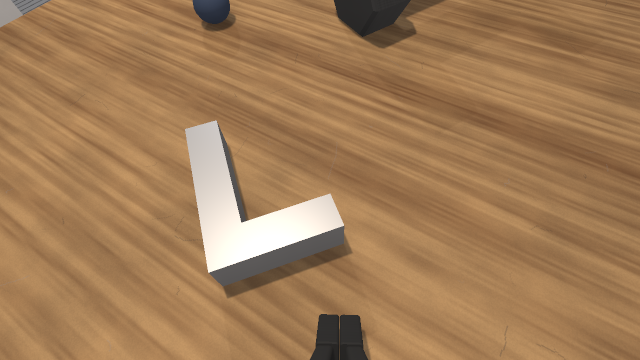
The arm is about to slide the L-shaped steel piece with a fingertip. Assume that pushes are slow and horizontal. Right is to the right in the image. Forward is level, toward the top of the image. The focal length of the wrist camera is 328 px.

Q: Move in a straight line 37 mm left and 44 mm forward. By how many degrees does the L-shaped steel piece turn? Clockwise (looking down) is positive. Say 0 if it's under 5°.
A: 0

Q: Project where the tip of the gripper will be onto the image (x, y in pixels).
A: (269, 241)
